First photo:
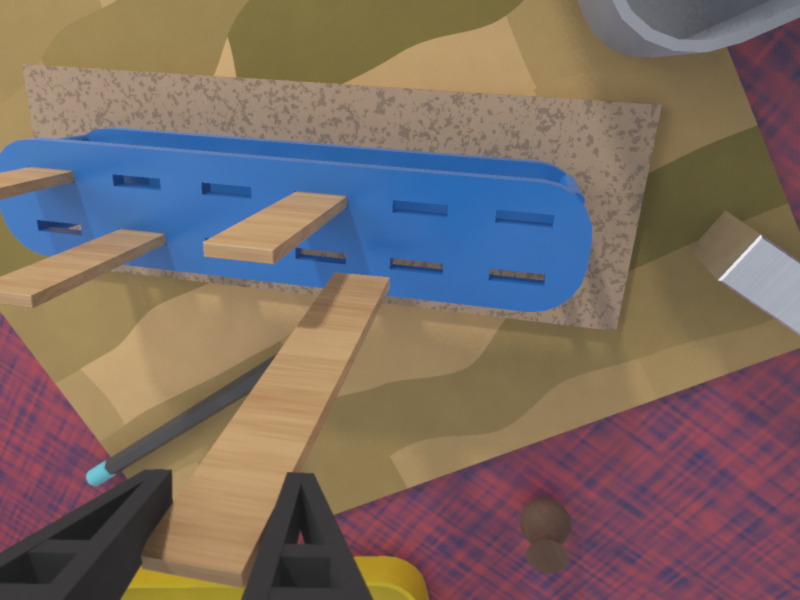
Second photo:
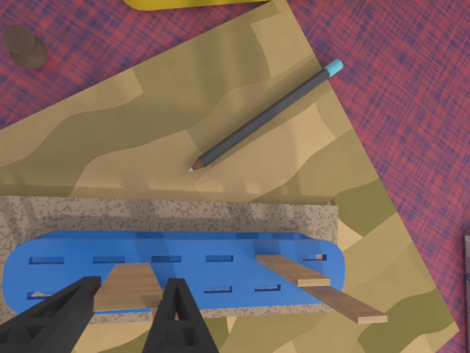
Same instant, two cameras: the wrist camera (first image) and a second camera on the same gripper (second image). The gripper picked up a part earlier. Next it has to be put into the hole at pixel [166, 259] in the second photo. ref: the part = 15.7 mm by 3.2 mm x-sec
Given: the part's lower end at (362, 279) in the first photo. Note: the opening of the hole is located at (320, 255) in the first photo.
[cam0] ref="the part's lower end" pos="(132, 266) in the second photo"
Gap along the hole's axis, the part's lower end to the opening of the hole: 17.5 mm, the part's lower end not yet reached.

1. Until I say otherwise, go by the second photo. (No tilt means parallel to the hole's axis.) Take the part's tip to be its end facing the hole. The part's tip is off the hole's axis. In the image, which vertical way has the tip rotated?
Down

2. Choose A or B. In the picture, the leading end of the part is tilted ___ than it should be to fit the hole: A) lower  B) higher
A

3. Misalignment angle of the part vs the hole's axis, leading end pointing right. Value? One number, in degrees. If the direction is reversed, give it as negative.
-1

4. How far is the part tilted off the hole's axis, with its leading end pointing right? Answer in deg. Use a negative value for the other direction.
-1
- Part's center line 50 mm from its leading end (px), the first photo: (300, 383)
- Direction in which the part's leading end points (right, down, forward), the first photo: [0.20, -0.46, 0.87]
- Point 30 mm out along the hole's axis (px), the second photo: (170, 271)
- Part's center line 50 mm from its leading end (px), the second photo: (131, 278)
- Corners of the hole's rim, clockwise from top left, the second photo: (151, 255), (181, 255), (181, 262), (151, 262)
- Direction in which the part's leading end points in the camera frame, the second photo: [-0.27, 0.15, 0.95]
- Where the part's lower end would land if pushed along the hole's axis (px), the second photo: (133, 259)
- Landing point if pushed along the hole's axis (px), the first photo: (376, 261)

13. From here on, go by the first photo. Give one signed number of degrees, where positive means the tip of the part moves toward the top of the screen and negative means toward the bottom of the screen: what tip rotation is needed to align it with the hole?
-7

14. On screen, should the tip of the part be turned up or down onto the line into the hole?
down
